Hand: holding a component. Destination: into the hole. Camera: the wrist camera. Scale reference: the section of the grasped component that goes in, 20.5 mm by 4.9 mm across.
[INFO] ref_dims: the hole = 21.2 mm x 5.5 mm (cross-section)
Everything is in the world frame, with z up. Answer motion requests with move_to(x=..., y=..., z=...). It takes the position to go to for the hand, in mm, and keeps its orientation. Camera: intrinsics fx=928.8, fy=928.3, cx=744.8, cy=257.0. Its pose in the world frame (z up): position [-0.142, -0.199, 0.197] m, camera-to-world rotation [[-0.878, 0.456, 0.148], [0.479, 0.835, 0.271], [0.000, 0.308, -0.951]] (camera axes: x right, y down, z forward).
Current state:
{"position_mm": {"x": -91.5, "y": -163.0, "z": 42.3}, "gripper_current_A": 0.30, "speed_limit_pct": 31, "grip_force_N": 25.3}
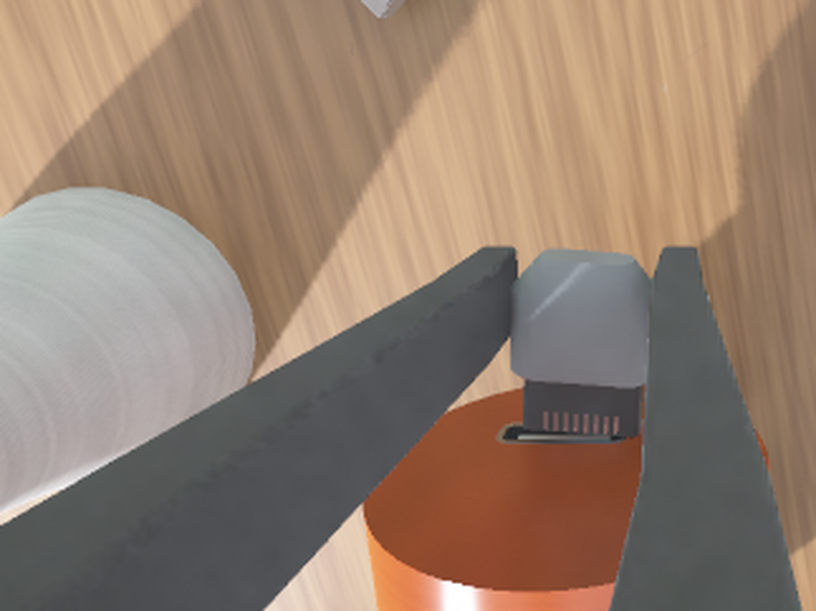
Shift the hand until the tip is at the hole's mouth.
move_to(x=-88.1, y=-163.8, z=42.5)
